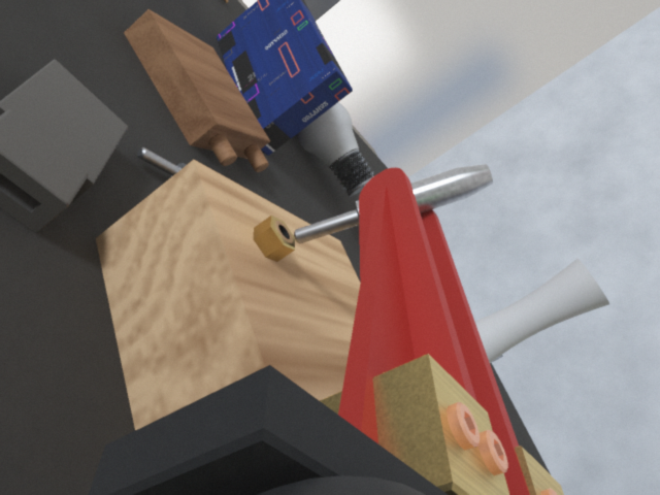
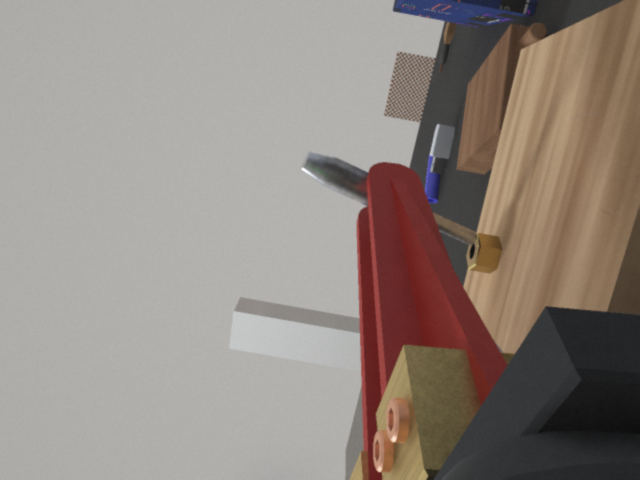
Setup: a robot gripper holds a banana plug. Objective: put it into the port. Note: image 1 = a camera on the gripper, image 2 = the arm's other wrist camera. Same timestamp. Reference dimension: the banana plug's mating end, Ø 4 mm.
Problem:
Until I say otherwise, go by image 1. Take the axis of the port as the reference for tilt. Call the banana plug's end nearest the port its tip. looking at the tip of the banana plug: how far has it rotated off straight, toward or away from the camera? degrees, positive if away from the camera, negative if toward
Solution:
-8.0°

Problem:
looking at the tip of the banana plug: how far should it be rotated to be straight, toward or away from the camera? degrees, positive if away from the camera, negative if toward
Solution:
+8.0°

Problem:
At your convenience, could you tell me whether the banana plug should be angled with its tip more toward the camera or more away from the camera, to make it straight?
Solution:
Away

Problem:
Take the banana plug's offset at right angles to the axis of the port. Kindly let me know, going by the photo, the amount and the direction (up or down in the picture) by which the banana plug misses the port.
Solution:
Down, 2.9 mm

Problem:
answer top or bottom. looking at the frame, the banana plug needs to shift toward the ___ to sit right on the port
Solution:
top

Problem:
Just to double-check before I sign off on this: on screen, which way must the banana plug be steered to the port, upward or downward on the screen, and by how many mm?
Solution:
Upward, 2.9 mm

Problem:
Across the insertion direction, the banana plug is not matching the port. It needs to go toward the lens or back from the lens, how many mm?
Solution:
Toward the lens, 2.5 mm.

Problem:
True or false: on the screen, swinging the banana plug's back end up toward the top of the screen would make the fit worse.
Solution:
False

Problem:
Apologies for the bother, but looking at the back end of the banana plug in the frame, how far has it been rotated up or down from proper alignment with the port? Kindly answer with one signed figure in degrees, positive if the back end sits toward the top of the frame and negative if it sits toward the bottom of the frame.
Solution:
-16.3°

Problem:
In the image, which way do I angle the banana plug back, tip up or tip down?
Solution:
Tip down
